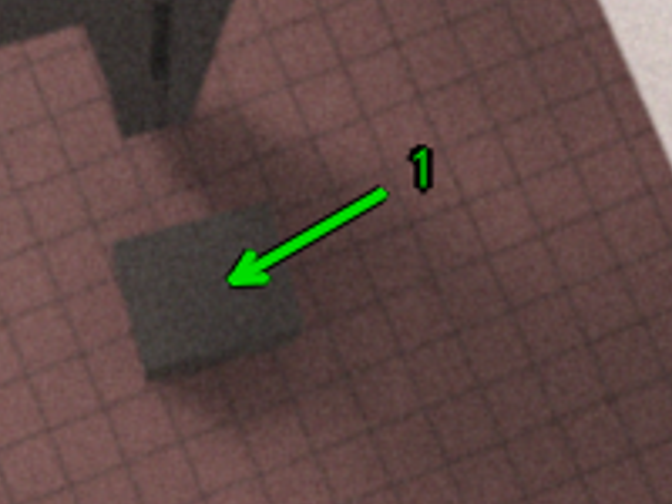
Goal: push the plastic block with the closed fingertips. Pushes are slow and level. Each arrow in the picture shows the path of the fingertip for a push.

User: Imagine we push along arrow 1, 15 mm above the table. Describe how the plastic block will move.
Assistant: It slides along with almost no turn.
